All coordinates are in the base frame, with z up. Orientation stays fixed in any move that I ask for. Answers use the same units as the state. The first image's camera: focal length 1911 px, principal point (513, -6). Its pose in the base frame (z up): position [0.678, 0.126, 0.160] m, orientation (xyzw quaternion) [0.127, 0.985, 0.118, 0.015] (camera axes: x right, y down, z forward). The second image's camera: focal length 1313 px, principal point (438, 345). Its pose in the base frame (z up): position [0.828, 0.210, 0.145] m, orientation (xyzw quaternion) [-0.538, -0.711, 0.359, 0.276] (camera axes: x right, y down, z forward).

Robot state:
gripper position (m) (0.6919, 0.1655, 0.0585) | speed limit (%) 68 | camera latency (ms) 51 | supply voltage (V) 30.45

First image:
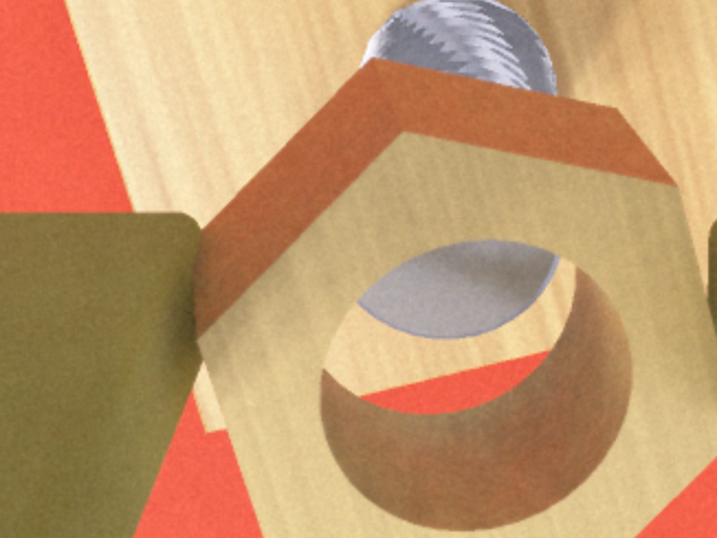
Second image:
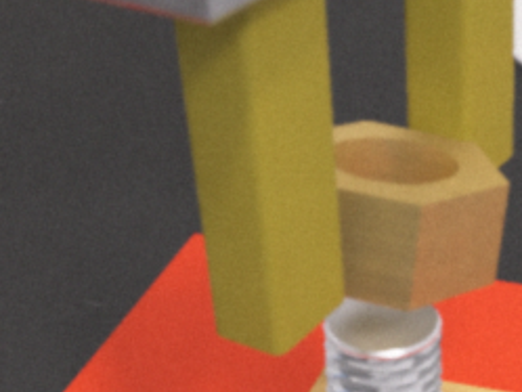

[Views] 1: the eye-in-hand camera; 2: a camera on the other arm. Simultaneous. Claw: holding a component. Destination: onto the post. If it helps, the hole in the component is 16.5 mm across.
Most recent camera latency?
51 ms
